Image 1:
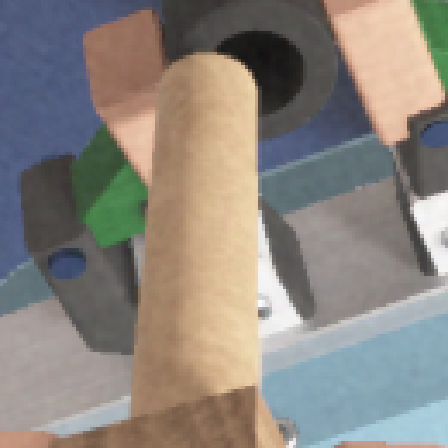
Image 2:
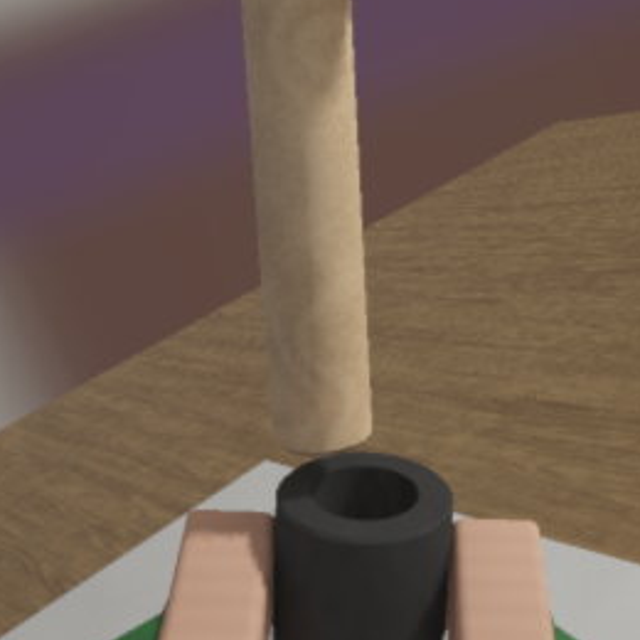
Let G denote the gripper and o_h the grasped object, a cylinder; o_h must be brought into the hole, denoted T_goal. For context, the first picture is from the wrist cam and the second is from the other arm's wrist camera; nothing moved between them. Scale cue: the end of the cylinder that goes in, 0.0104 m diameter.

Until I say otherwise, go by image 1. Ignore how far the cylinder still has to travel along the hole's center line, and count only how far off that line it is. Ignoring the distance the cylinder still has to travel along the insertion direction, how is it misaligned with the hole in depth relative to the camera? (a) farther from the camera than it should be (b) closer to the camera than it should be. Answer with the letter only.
b

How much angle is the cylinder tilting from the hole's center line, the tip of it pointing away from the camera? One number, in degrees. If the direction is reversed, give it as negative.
1

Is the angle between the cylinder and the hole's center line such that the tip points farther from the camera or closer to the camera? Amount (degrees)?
1° farther

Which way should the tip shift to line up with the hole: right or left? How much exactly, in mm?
5.2 mm right

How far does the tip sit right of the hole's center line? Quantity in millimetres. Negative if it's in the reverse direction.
-5.2

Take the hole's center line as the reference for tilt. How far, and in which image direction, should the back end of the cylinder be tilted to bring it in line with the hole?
6° to the right

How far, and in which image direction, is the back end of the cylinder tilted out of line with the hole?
6° to the left
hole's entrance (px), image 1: (254, 74)
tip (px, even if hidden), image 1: (207, 89)
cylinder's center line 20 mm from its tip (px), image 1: (202, 206)
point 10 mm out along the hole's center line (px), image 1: (264, 127)
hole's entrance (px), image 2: (365, 492)
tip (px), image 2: (322, 440)
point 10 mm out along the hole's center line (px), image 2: (369, 402)
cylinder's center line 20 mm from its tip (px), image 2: (311, 255)
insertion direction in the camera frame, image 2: [-0.05, 0.97, 0.24]
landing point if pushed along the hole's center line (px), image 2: (321, 476)
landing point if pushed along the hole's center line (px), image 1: (204, 68)
